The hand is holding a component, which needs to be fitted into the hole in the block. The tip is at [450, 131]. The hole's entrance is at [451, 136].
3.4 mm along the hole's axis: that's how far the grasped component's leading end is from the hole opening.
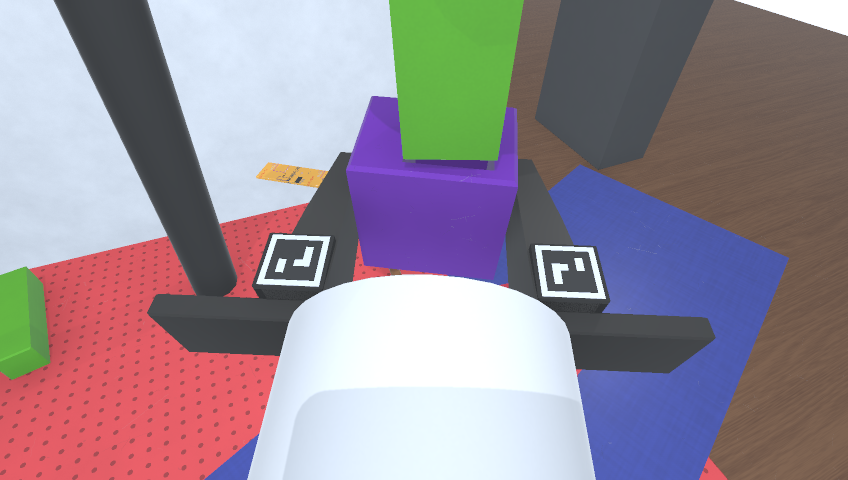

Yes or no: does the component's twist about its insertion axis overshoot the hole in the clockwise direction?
No
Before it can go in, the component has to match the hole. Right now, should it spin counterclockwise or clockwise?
clockwise
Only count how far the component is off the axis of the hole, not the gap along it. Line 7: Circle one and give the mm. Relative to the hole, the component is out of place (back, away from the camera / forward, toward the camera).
Forward, toward the camera, 2.0 mm
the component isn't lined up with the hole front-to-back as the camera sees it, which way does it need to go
back, away from the camera
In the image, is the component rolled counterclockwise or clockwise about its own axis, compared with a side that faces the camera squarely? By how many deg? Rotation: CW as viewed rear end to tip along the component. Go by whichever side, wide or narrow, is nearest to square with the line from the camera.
Counterclockwise, 1°
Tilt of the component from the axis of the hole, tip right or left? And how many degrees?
Right, 2°
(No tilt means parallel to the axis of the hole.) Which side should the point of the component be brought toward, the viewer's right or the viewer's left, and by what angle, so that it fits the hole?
The viewer's left, 2°
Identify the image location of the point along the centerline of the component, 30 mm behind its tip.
[453, 30]
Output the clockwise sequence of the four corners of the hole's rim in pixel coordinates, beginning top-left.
[414, 106], [496, 113], [494, 170], [402, 161]
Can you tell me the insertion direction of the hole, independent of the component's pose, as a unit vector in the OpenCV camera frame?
[-0.01, 0.61, 0.79]
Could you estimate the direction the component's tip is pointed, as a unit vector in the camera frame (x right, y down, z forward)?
[0.02, 0.58, 0.81]
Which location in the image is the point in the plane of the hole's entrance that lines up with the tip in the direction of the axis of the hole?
[449, 140]
